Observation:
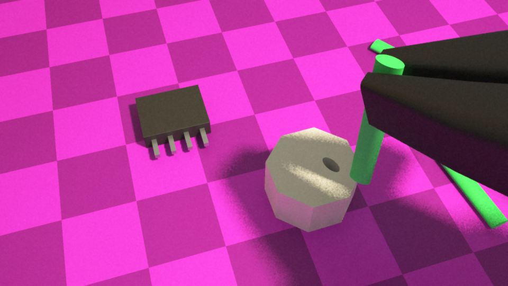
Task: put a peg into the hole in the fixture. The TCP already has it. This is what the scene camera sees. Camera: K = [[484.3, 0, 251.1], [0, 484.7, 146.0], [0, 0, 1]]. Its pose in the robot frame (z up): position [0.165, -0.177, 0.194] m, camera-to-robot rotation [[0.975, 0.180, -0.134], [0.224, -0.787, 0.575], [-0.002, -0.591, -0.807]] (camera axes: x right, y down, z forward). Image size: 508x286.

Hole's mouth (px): [331, 164]
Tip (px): [359, 178]
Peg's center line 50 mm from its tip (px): [381, 95]
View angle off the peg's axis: 33°
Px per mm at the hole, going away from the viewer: 1.9
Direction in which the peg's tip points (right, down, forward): [0.04, 0.59, 0.81]
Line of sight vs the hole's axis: 35°
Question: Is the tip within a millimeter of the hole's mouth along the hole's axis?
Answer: No
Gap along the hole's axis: 6.4 mm
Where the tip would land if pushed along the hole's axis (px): [357, 186]
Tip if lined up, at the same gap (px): [333, 156]
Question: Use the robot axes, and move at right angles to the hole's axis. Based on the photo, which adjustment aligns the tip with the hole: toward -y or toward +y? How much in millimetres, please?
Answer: +y, 8.6 mm
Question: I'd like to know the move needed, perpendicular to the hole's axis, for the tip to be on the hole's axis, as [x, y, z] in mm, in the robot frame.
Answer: [-11.9, 8.6, 0.0]
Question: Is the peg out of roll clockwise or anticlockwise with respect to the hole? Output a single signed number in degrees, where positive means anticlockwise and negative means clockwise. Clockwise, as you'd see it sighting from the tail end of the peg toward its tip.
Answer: 17
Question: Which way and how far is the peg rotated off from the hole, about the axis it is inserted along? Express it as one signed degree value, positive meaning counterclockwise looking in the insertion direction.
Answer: +17°
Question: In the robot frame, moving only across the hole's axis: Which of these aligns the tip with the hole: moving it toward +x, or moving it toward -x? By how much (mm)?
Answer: -x, 11.9 mm
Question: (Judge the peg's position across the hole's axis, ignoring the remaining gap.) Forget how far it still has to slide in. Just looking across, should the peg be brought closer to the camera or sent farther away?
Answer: farther away
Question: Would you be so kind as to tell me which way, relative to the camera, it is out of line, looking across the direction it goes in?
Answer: Toward the camera
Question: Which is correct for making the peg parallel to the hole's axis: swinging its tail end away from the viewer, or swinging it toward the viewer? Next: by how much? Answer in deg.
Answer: Away, 1°
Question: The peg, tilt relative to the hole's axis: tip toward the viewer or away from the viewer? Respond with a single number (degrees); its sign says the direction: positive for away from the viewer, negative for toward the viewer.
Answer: 1
